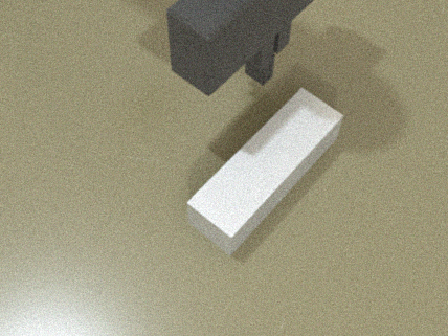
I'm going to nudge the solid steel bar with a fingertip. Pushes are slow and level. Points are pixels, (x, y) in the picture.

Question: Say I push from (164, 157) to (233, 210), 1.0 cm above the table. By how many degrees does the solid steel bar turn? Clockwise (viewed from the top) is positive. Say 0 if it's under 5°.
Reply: -23
